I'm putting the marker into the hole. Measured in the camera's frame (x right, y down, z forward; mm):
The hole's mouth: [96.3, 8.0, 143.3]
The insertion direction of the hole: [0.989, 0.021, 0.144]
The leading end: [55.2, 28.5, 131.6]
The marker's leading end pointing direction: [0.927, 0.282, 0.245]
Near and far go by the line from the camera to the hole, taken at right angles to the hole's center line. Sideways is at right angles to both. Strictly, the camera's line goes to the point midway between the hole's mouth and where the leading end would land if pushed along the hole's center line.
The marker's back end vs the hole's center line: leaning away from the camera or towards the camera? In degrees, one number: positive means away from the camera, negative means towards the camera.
-8
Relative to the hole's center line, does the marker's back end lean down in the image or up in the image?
up
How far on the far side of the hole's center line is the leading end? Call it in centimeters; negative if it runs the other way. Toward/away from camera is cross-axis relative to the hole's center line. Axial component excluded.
-0.3
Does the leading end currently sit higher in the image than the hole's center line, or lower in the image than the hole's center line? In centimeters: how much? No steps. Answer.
lower, 2.2 cm
